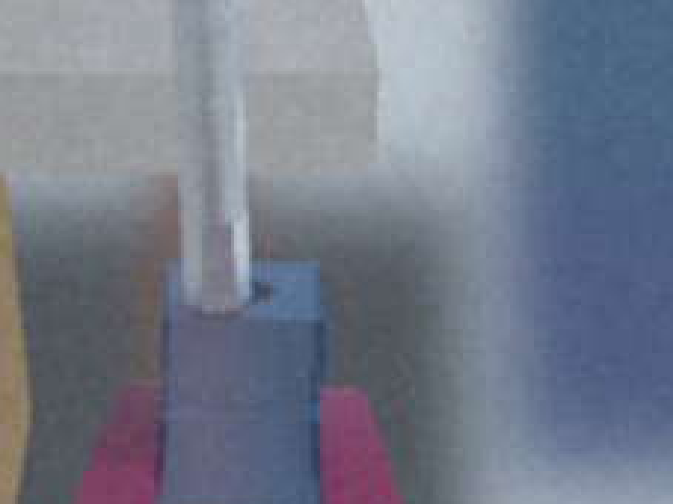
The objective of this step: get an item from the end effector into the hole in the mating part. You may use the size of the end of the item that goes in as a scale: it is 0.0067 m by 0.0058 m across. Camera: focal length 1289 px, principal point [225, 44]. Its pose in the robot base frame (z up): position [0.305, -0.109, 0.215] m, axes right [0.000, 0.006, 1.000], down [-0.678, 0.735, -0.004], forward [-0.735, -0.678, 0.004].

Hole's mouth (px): [243, 288]
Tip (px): [217, 303]
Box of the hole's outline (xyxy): [212, 277, 274, 300]
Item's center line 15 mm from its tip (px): [212, 165]
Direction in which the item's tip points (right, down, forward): [0.04, 0.97, 0.25]
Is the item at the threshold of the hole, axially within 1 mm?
Yes
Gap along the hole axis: 0.3 mm
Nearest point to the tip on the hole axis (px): [243, 286]
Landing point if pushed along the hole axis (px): [217, 306]
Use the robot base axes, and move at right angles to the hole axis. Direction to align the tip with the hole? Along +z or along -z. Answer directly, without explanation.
+z
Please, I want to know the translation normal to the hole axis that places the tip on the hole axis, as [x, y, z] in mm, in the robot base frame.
[-2.7, -3.8, 2.7]
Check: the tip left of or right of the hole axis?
Left
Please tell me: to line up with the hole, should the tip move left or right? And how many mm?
2.6 mm right
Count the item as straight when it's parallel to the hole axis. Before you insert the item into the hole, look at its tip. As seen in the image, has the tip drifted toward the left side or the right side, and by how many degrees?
The right side, 3 degrees
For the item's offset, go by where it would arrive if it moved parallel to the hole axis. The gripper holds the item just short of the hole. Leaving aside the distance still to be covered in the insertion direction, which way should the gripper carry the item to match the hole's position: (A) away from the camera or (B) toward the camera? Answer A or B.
A
